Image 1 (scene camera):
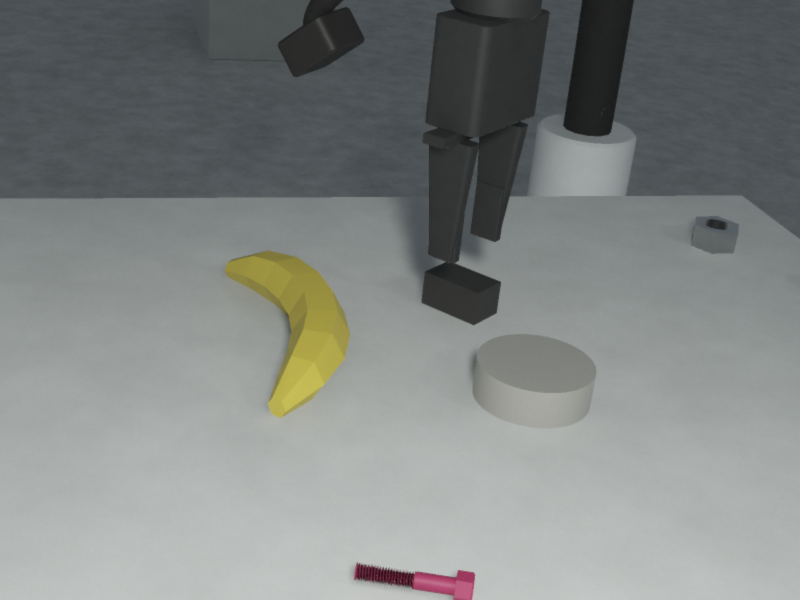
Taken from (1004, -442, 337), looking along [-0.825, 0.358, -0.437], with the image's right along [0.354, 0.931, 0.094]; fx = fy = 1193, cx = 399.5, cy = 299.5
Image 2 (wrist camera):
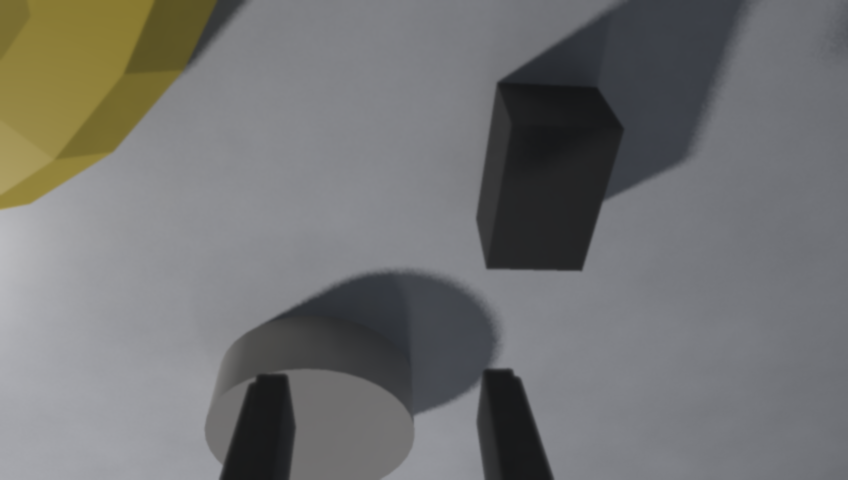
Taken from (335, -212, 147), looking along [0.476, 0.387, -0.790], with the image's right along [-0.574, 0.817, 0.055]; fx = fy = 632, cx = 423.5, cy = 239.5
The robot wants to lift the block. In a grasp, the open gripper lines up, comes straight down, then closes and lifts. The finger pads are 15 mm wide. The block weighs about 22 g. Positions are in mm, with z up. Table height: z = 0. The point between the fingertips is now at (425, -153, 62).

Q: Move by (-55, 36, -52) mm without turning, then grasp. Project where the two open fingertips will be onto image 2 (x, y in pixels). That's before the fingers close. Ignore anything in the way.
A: (546, 163) and (695, 163)

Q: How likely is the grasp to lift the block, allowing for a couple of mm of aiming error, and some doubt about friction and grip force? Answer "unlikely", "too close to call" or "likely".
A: unlikely

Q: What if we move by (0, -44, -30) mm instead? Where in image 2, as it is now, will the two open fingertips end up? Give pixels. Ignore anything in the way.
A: (125, 224) and (306, 222)

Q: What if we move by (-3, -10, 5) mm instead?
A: (251, 398) and (453, 393)

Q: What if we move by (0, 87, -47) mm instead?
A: (552, 371) and (671, 368)

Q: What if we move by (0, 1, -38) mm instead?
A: (311, 279) and (463, 277)

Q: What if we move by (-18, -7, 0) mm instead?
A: (303, 337) and (507, 333)

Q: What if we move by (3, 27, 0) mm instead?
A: (394, 447) and (564, 441)

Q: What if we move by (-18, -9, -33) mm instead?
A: (311, 226) and (479, 224)

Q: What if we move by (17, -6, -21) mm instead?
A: (247, 360) and (407, 356)
